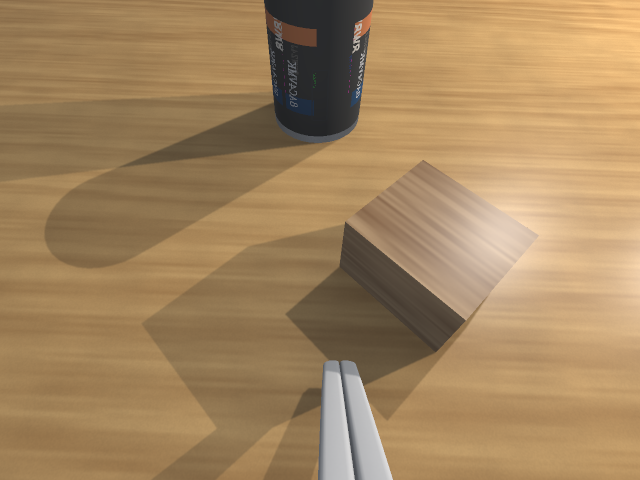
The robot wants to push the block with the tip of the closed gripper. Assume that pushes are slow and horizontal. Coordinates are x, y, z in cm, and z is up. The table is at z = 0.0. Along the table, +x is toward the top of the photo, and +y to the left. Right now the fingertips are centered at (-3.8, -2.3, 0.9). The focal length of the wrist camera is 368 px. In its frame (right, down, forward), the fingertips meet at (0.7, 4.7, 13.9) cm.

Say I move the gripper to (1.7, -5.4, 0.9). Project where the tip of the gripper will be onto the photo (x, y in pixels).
(401, 244)

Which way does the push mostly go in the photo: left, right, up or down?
up

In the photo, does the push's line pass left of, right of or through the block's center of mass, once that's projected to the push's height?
Left of it

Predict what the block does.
It slides, and turns clockwise by about 25° (seen from above).

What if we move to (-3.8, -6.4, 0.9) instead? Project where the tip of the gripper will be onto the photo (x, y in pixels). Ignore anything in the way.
(445, 366)
